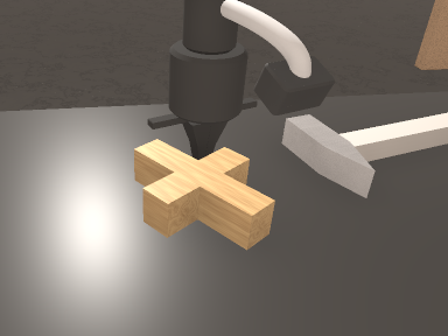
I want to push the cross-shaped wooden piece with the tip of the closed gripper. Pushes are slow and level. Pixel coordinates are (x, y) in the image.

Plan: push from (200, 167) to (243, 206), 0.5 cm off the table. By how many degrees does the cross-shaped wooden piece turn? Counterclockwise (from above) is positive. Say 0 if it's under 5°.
-48
